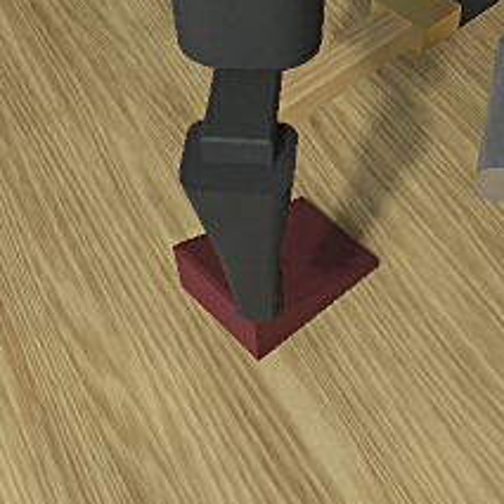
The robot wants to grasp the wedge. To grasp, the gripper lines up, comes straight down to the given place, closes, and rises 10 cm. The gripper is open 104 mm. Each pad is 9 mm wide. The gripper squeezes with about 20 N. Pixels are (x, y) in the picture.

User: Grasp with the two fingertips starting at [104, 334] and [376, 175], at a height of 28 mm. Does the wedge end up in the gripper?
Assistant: No.
